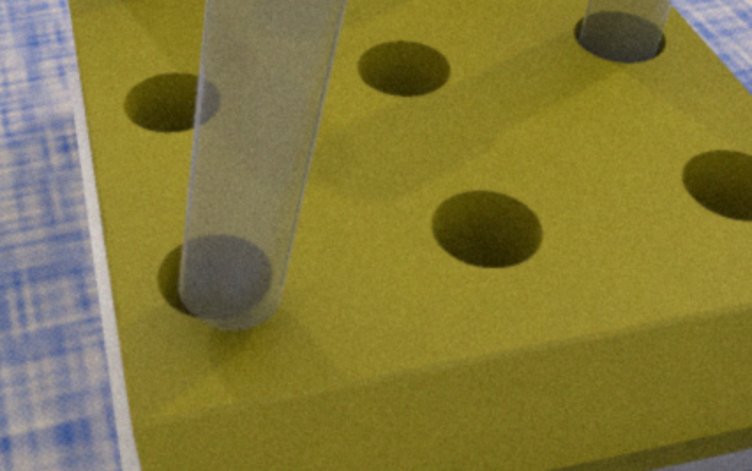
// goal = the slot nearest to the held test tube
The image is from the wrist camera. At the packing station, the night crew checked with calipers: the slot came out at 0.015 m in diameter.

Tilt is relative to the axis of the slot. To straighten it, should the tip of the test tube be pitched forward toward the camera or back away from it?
The tip should be pitched forward toward the camera.

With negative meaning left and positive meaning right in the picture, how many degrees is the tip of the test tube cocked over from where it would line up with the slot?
-9°

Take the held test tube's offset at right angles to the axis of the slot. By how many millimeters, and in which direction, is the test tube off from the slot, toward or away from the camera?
6.2 mm toward the camera

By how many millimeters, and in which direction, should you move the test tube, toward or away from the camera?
6.2 mm away from the camera

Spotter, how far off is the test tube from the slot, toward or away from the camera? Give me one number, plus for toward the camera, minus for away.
+6.2 mm

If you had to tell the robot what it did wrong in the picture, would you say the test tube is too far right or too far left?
I'd say it's too far right.

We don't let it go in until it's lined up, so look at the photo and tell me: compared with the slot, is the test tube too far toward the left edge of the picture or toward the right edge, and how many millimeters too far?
Toward the right edge, 1.6 mm
